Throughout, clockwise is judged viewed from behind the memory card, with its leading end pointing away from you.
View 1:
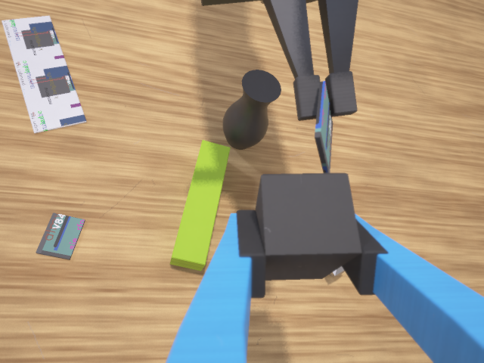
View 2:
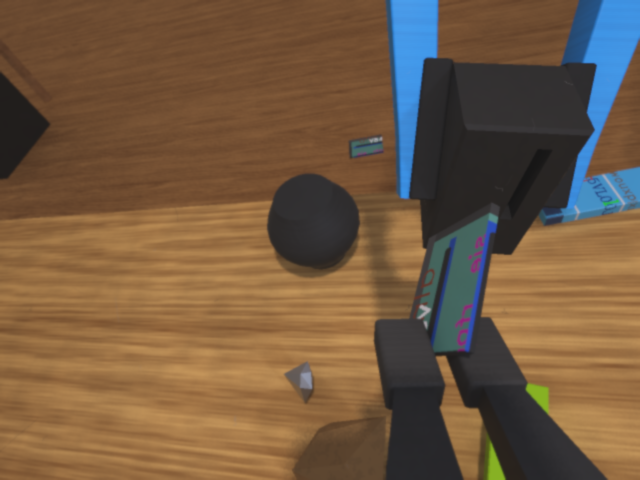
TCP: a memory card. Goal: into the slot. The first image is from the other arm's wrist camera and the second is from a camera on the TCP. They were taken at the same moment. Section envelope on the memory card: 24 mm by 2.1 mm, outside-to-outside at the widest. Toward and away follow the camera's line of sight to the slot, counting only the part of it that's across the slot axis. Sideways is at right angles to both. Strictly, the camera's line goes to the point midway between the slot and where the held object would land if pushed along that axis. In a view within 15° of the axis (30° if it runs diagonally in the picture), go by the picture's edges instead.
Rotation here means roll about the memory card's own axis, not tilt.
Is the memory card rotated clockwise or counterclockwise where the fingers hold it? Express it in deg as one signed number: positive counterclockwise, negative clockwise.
-18.9
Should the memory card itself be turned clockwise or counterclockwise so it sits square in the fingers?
counterclockwise
